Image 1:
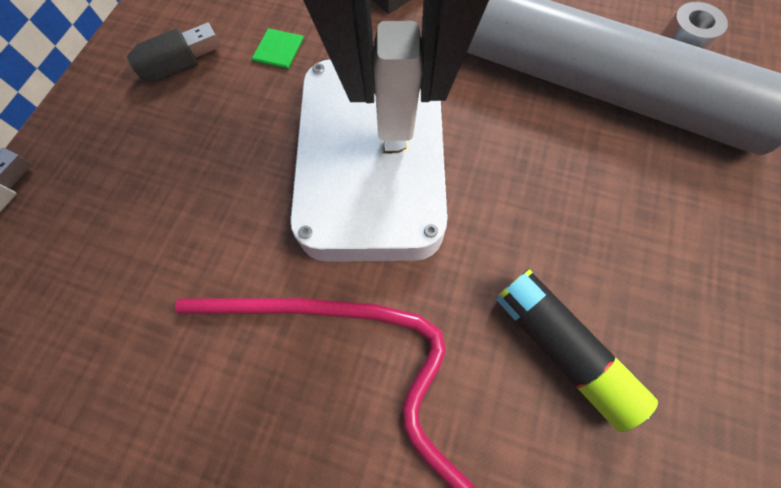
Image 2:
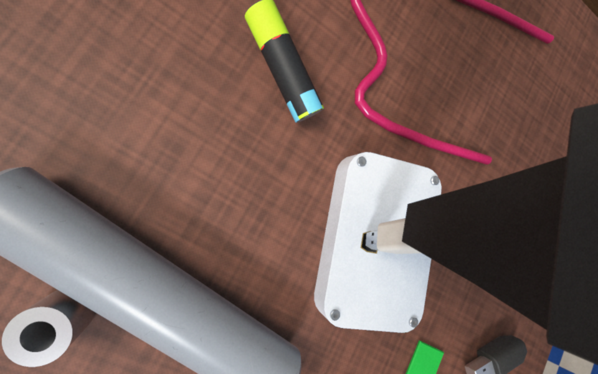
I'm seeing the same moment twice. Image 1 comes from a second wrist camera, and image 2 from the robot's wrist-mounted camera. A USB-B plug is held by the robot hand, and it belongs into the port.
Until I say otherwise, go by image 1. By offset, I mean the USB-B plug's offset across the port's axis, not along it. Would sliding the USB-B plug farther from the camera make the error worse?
No
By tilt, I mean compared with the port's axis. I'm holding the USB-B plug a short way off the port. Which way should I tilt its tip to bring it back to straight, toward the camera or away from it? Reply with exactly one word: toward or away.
toward
